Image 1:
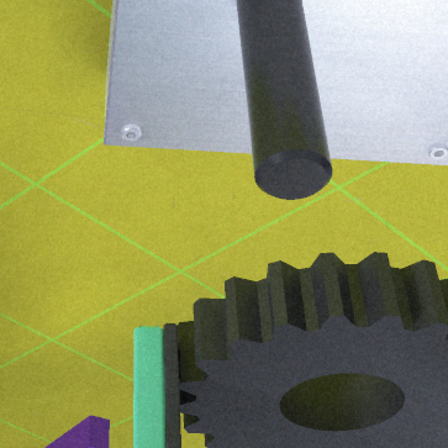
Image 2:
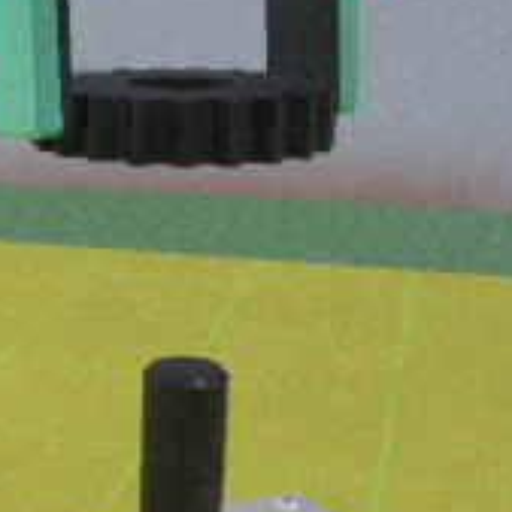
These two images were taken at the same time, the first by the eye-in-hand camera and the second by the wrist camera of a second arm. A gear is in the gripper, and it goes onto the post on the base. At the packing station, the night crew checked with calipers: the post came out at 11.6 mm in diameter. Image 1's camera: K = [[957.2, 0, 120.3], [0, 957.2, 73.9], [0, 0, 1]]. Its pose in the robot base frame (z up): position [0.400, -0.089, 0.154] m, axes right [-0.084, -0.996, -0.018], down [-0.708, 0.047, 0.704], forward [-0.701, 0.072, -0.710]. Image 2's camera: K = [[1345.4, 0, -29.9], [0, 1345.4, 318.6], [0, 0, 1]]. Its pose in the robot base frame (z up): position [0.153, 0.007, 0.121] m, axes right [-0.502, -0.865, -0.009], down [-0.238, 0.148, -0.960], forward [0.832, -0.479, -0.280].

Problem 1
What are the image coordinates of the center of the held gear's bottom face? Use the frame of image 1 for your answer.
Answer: (332, 343)

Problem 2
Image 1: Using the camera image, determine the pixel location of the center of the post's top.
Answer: (294, 179)

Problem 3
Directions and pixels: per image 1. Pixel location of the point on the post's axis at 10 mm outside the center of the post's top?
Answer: (301, 235)

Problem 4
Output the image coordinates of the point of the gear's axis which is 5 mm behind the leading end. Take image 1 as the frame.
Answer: (338, 381)

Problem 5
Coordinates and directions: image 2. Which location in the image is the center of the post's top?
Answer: (186, 367)

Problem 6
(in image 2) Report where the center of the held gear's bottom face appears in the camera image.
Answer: (179, 142)

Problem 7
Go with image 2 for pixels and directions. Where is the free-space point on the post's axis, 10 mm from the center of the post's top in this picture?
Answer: (188, 295)

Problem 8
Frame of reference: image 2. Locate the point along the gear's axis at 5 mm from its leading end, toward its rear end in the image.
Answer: (181, 104)

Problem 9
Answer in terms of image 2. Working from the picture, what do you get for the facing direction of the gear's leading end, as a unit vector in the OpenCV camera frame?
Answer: [0.01, 0.96, 0.28]

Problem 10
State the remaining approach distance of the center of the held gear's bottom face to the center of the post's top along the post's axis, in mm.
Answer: 30 mm

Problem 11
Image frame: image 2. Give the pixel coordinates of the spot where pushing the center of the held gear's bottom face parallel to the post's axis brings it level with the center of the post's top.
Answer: (172, 356)

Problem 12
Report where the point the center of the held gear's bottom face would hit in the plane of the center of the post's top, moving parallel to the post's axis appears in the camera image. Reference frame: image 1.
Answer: (304, 159)

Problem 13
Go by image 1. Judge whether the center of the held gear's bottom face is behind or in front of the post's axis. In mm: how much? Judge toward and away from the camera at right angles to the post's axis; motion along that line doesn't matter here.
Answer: In front, 4 mm

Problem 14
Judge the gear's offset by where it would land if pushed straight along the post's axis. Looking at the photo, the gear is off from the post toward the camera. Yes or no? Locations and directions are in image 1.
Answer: Yes
